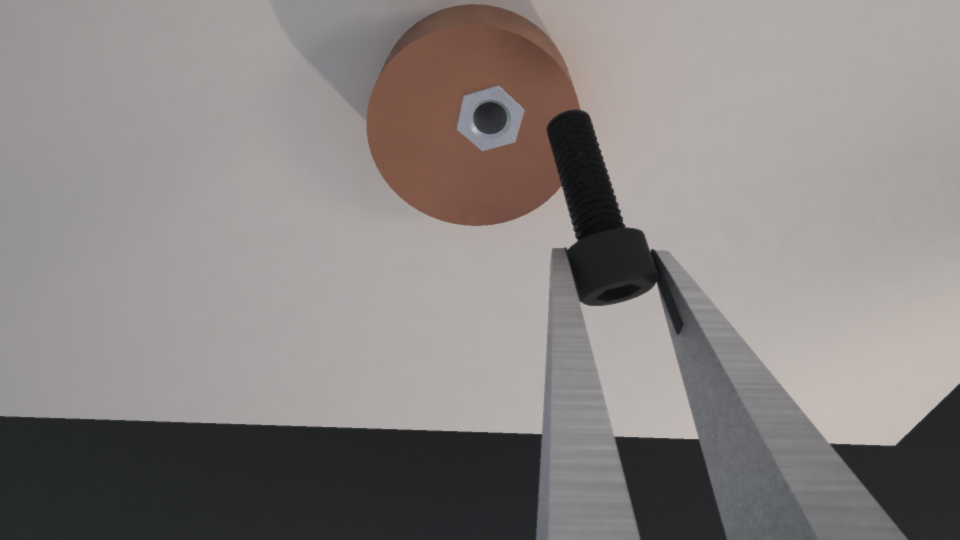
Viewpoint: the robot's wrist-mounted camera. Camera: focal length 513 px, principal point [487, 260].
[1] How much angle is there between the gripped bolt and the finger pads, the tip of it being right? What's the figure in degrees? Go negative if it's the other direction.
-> -11
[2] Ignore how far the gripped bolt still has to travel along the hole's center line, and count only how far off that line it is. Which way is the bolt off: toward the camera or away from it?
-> Toward the camera, 24.4 mm.
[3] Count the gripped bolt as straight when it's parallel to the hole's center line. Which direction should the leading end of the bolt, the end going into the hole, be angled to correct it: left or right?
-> right
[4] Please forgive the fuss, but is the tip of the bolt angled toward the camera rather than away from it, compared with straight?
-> Yes
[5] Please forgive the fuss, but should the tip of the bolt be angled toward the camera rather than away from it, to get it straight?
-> No
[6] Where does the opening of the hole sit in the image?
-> [490, 120]
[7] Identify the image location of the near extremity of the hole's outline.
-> [487, 103]
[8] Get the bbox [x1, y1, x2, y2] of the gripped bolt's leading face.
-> [547, 109, 588, 136]
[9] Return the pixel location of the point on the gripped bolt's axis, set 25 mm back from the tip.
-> [586, 185]
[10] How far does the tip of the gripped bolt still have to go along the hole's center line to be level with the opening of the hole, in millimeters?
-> 66.3 mm
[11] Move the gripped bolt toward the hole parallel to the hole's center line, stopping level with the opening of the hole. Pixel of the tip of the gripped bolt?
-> [550, 59]
